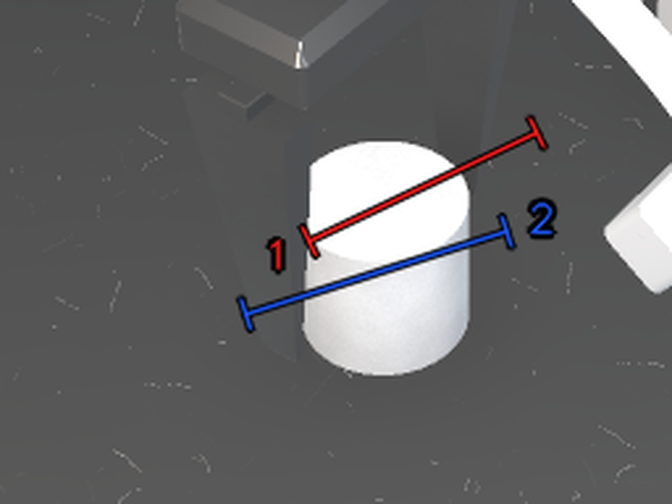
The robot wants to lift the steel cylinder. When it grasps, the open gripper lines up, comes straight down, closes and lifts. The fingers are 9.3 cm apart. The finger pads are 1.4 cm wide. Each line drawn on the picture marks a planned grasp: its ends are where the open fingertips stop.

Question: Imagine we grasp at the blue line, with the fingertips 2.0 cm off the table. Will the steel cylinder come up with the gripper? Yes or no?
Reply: Yes
